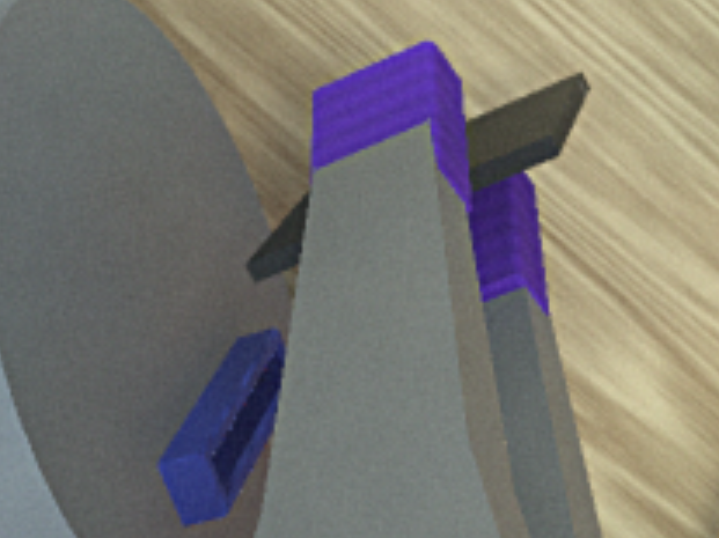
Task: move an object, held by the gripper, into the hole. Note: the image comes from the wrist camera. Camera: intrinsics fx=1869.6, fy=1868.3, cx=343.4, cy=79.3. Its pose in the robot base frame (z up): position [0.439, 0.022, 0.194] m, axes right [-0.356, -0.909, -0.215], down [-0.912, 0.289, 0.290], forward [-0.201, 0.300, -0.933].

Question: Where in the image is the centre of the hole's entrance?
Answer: (255, 414)
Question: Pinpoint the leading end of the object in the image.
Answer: (283, 233)
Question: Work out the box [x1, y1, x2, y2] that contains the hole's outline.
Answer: [215, 348, 291, 489]
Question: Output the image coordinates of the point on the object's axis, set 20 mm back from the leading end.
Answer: (460, 158)
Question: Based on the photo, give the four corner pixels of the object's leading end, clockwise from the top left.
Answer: (308, 188), (317, 206), (253, 283), (243, 264)
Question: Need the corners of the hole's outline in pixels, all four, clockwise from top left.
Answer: (280, 348), (291, 374), (227, 489), (215, 461)
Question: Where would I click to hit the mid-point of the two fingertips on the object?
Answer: (425, 139)
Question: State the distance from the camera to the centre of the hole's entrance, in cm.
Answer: 19.1 cm
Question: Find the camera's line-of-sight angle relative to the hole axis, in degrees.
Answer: 67
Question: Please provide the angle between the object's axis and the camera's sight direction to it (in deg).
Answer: 68
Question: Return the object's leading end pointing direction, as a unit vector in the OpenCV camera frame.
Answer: [-0.87, 0.39, 0.32]
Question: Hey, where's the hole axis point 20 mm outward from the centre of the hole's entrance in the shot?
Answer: (439, 366)
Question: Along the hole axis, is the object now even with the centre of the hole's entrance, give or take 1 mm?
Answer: No
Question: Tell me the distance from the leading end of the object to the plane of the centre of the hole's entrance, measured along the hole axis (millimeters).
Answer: 8.2
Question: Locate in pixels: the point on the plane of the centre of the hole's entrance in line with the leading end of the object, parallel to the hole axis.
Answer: (209, 255)
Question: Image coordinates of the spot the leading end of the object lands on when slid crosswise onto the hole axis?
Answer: (329, 395)
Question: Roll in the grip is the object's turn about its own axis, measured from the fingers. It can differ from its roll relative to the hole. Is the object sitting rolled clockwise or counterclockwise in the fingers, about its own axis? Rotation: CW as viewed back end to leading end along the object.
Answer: Clockwise
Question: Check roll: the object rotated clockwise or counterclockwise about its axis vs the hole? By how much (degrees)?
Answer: 3° clockwise
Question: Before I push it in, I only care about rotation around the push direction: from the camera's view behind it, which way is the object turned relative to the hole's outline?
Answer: Clockwise
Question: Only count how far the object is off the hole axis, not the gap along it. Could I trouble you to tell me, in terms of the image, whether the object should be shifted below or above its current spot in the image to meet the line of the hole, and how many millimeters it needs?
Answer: Below, 16.7 mm
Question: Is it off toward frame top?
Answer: Yes
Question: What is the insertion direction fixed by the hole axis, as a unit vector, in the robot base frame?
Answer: [0.00, 1.00, 0.00]
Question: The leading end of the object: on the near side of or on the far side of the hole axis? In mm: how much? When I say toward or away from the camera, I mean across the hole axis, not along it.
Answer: 0.7 mm to the near side
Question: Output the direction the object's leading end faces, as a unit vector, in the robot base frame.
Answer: [-0.11, 0.99, 0.00]
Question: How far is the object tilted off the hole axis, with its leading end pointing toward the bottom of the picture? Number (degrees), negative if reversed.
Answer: +6
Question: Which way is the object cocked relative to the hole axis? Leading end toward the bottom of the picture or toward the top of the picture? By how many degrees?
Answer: 6° down
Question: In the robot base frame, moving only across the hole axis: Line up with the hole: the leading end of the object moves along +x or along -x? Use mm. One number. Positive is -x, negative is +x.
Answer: +16.0
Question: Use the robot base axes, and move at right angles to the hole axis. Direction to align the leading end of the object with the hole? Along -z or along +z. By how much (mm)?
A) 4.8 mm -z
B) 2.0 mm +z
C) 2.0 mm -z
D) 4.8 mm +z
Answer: D
